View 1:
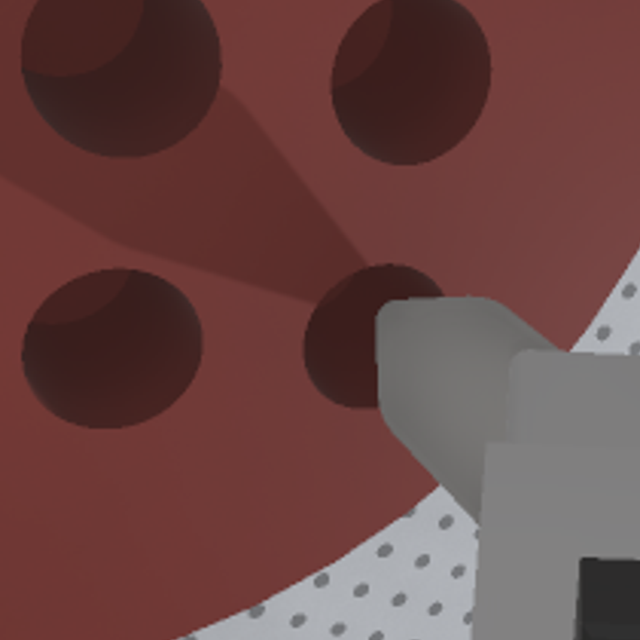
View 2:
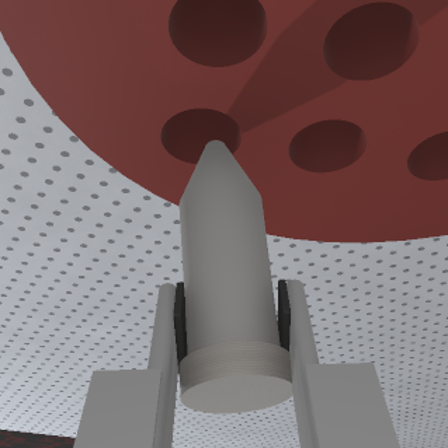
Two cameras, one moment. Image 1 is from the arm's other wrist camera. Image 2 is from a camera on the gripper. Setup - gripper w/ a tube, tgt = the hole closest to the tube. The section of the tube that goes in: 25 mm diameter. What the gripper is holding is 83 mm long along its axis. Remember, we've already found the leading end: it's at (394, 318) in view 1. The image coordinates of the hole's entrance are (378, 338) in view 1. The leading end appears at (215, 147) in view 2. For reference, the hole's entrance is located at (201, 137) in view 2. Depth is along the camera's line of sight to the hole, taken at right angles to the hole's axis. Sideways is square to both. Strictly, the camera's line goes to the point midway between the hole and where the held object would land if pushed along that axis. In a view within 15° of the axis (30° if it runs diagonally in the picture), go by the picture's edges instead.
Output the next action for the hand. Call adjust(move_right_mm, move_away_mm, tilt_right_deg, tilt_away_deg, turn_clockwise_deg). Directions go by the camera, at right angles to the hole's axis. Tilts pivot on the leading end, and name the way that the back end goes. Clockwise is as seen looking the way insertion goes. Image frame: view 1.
adjust(-4.0, 2.3, -2, 2, 0)

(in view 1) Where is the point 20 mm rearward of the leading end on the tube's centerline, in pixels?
(449, 369)

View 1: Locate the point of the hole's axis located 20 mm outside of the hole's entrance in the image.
(432, 395)

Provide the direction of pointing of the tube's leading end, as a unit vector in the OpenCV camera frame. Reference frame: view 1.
[-0.52, -0.47, 0.71]

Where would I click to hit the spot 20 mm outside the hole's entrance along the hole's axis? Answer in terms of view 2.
(202, 189)

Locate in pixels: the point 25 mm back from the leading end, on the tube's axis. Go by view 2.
(221, 211)

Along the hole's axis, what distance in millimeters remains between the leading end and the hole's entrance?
2.3 mm

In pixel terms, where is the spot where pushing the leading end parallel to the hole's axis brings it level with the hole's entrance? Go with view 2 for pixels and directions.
(215, 141)

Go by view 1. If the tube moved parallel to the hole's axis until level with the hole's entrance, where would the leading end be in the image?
(388, 312)
